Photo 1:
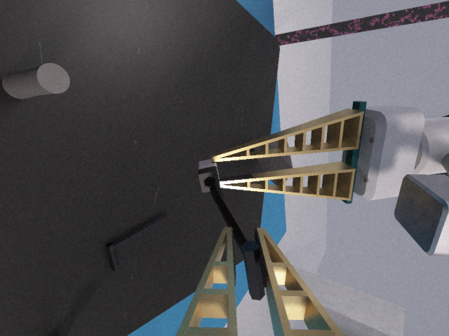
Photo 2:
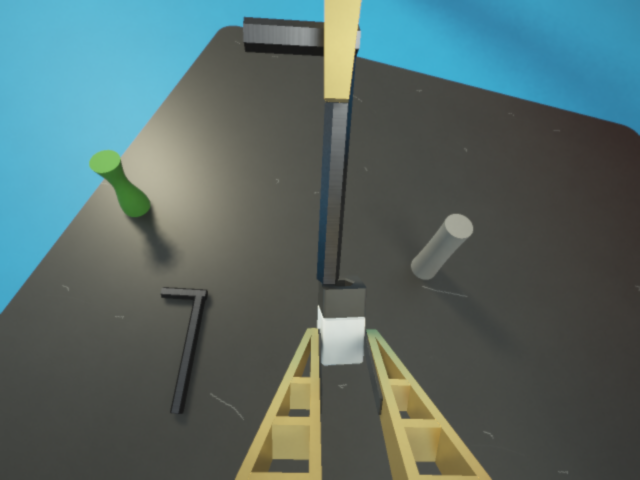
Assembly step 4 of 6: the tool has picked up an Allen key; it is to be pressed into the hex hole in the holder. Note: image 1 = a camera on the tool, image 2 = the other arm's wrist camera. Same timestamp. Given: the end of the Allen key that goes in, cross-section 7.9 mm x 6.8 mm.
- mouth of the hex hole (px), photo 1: (209, 182)
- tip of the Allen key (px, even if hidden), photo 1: (214, 189)
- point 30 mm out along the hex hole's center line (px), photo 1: (211, 202)
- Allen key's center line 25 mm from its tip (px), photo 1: (223, 205)
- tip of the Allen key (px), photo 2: (327, 280)
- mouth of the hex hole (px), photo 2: (341, 282)
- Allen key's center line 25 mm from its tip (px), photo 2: (331, 211)
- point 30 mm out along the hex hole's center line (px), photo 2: (344, 197)
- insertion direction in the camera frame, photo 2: [-0.02, 0.97, 0.22]
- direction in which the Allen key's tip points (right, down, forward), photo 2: [-0.04, 0.92, 0.40]
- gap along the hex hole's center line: 2 mm
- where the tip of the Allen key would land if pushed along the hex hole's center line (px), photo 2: (327, 284)
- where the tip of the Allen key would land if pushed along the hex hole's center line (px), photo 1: (214, 188)
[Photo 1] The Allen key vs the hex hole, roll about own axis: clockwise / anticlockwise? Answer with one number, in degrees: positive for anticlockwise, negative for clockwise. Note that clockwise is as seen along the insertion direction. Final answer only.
-1
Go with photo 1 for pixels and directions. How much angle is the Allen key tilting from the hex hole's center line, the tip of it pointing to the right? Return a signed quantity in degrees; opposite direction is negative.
-11
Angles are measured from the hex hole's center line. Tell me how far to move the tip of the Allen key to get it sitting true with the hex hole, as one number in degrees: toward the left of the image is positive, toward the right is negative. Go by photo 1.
-11°
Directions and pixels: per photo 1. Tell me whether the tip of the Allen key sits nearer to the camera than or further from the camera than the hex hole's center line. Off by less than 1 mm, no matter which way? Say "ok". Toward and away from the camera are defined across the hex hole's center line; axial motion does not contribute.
further
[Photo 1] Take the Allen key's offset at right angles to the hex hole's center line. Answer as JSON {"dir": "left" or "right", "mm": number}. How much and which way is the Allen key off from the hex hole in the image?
{"dir": "right", "mm": 3}
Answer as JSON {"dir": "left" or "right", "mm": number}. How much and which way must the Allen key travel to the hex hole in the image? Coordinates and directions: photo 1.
{"dir": "left", "mm": 3}
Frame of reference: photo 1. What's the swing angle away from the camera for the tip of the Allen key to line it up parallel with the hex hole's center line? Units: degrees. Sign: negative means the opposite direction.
-1
